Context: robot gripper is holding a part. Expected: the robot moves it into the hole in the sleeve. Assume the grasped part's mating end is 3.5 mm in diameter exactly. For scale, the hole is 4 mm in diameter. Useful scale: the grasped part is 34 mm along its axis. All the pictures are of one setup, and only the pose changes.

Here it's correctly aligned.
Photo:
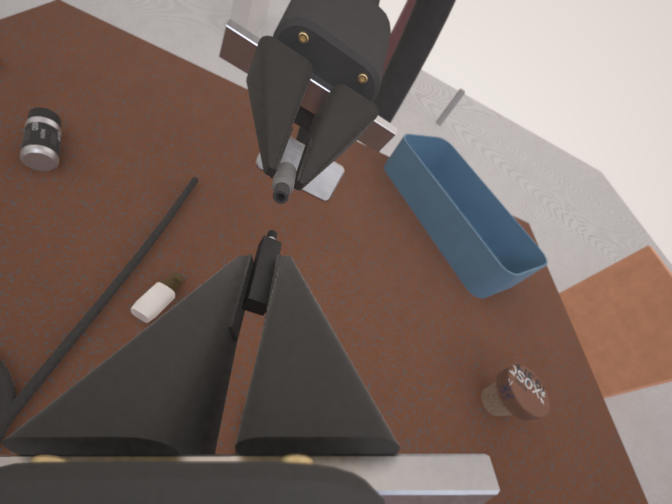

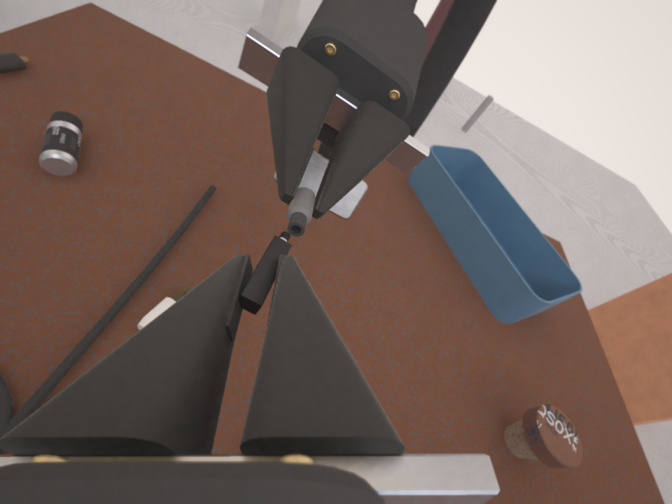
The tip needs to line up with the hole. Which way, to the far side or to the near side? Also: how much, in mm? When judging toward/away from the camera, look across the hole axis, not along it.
near side, 1.0 mm
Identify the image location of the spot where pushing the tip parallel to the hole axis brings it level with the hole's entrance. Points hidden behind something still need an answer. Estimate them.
(287, 229)
